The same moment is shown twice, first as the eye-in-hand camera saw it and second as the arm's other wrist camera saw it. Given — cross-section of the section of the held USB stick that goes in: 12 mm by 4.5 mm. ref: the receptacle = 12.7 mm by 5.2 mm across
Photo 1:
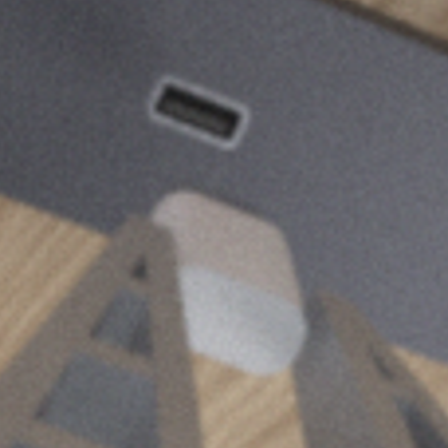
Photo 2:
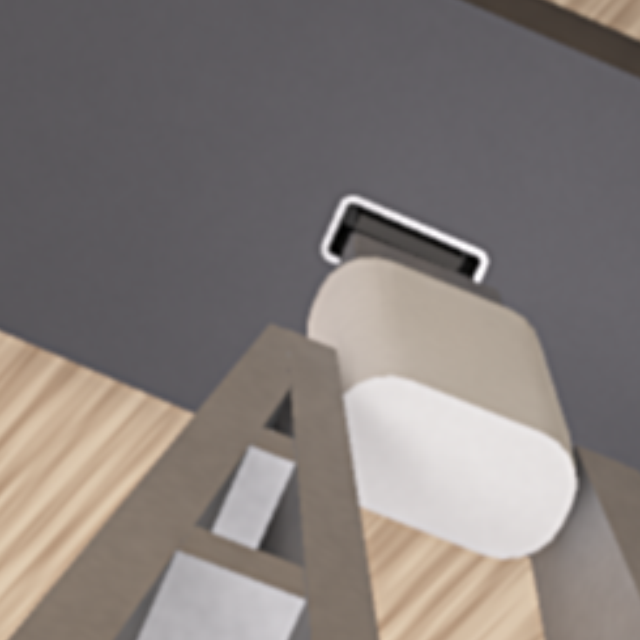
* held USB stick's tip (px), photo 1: (211, 208)
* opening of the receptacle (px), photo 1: (198, 112)
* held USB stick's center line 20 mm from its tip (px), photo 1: (220, 265)
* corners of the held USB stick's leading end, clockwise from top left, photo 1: (174, 174), (262, 210), (248, 241), (160, 206)
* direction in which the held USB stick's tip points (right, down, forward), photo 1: [0.00, -0.29, 0.96]
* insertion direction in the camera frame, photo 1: [-0.06, -0.31, 0.95]
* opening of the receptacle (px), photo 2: (404, 255)
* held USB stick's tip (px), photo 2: (414, 286)
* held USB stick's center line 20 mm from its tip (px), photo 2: (431, 378)
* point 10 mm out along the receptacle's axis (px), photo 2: (403, 288)
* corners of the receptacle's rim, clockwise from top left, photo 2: (348, 198), (484, 257), (459, 311), (324, 252)
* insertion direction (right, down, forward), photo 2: [0.06, -0.27, 0.96]
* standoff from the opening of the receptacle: 26.0 mm
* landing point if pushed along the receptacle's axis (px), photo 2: (416, 199)
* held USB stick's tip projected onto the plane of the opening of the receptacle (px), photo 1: (191, 146)

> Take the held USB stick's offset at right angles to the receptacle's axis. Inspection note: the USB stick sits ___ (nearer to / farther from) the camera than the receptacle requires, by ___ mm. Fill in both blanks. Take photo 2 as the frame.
Nearer to, 5.0 mm

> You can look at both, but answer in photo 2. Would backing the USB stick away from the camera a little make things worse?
No

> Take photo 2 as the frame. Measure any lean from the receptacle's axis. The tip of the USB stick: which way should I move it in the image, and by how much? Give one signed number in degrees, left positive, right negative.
-3.5°

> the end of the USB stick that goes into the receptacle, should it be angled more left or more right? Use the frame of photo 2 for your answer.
right

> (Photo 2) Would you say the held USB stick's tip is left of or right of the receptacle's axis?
right

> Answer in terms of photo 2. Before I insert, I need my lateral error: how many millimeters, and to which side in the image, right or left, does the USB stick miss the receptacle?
0.9 mm, right

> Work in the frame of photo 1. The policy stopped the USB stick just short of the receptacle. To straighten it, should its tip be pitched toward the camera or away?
Its tip should be pitched toward the camera.
